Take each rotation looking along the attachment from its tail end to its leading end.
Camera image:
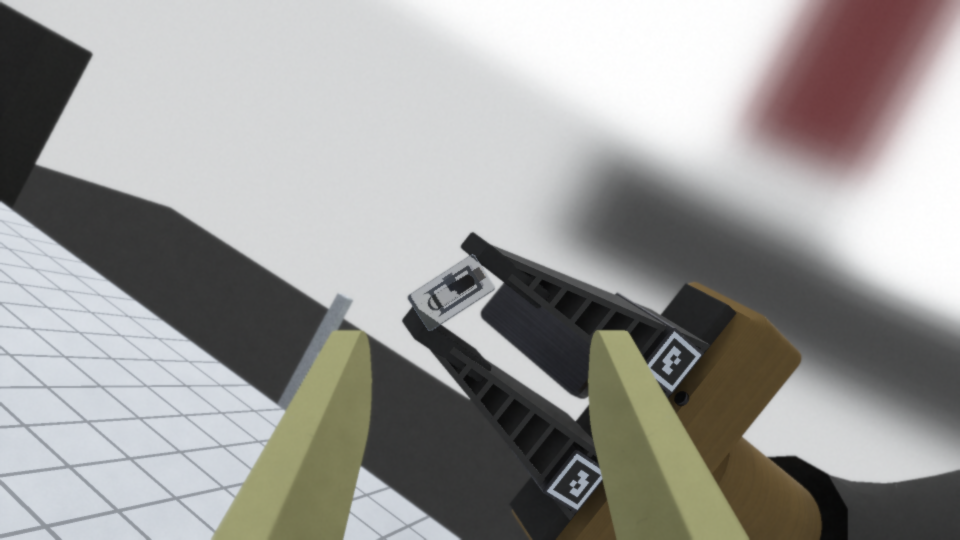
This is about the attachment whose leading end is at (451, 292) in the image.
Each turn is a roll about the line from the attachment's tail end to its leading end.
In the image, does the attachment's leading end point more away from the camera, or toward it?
toward
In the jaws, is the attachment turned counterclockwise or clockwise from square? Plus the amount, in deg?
counterclockwise, 19°
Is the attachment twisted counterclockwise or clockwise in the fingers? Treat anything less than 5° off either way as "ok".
counterclockwise
